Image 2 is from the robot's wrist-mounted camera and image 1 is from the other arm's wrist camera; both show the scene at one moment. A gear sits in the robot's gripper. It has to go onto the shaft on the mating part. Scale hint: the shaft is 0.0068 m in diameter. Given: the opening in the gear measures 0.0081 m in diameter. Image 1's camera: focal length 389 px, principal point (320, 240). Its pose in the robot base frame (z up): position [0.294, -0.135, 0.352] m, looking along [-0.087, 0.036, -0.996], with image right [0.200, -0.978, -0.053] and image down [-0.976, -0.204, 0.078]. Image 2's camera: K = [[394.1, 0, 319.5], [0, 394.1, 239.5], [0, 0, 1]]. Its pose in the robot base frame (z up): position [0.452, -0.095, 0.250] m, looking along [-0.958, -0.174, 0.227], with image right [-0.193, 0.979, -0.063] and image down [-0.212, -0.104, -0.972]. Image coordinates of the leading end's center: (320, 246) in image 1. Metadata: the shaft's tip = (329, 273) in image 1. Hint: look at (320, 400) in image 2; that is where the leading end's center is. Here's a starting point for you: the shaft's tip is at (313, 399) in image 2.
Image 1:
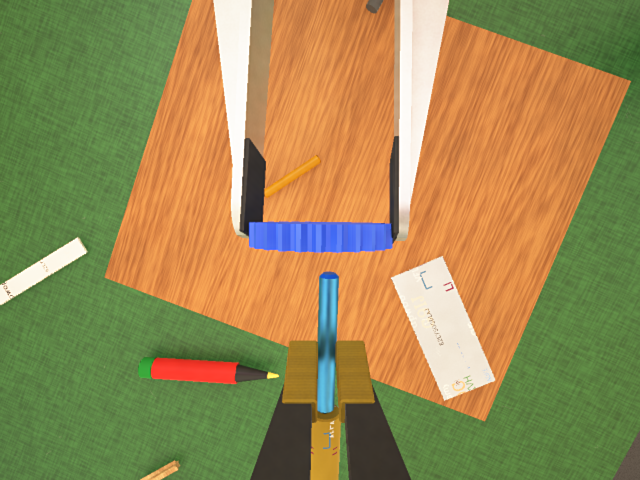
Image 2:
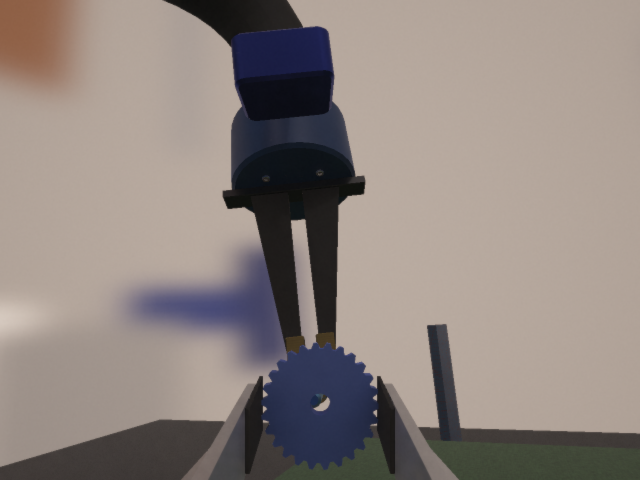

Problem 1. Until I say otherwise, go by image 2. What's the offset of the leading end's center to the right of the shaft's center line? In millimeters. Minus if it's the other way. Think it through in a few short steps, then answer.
Leading end at (320, 400), shaft at (313, 399)
Gap along the axis ≈ 9.2 mm
Pushed straight on, it lands at (320, 399)
Its miss has a component of 7.3 px right
Scale that way ≈ 2.28 px/mm
Offset = 7.3 / 2.28 = 3.2 mm
Final answer: 3.2
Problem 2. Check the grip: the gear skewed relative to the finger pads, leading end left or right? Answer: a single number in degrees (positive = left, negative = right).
0
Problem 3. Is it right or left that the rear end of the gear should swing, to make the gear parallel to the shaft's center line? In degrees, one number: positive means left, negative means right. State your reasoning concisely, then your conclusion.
Leading end at (320, 400)
10 mm back along its center line: (320, 405)
If it were straight, that would be at (319, 402)
The difference has a component of 0.8 px right
At about 2.55 px/mm, that's 0.8 / 2.55 = 0.3 mm
Its rear end leans asin(0.3 / 10) = 2° that way, so its leading end points left
Final answer: 2
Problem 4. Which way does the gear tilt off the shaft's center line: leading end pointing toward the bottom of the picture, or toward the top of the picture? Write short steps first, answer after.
Leading end at (320, 400)
10 mm back along its center line: (320, 405)
If it were straight, that would be at (319, 402)
The difference has a component of 2.7 px toward the bottom of the picture
At about 2.75 px/mm, that's 2.7 / 2.75 = 1.0 mm
Its rear end leans asin(1.0 / 10) = 6° that way, so its leading end points toward the top of the picture
Final answer: Up
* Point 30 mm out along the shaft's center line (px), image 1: (332, 183)
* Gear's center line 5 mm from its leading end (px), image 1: (320, 231)
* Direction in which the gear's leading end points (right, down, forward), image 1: [-0.01, 1.00, 0.06]
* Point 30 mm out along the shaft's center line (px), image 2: (309, 406)
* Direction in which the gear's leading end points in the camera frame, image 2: [0.00, 0.21, 0.98]
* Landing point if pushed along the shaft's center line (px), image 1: (319, 272)
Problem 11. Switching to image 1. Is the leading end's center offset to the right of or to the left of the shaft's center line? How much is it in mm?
Left, 3.2 mm
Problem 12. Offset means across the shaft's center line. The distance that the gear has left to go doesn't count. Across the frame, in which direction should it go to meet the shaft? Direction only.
right
